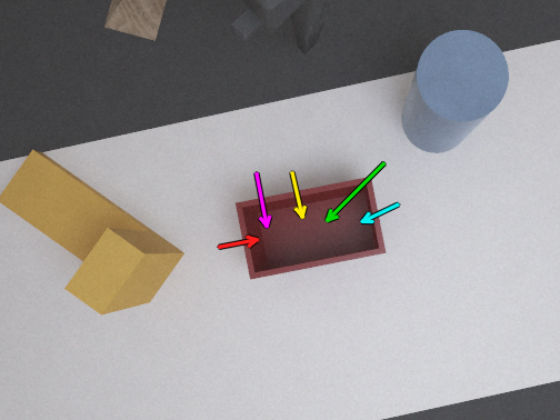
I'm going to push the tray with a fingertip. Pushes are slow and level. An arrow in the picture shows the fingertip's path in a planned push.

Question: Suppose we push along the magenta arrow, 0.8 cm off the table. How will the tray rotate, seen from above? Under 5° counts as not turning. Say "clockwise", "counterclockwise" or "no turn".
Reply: counterclockwise
